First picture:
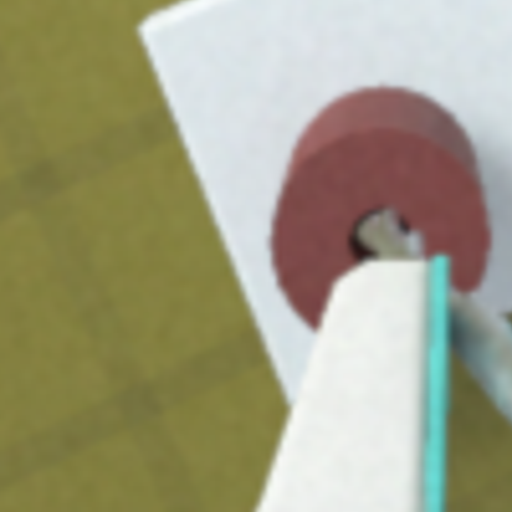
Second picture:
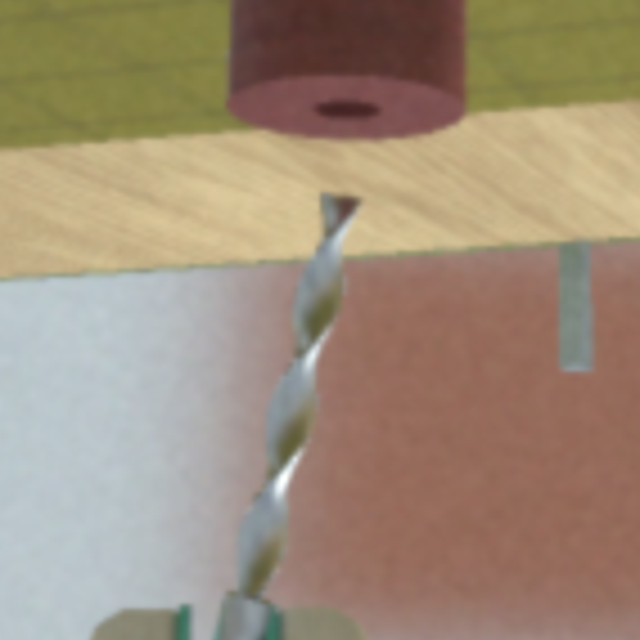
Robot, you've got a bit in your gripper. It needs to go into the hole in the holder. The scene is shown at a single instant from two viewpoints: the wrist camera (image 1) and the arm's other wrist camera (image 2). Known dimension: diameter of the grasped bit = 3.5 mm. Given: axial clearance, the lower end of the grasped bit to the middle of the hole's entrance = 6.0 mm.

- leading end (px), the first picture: (379, 224)
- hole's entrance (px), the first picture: (380, 240)
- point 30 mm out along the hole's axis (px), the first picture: (375, 346)
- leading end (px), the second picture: (342, 197)
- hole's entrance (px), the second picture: (346, 110)
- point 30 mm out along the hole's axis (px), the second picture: (336, 529)
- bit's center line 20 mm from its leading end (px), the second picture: (279, 464)
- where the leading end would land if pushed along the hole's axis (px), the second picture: (343, 119)
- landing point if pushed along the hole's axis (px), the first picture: (380, 207)
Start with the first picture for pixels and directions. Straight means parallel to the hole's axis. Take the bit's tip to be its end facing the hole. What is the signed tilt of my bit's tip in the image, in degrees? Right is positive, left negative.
-11°
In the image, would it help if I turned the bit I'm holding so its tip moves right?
Yes
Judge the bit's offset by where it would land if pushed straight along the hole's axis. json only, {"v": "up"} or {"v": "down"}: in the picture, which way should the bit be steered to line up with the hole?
{"v": "down"}
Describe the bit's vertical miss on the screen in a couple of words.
Too far up
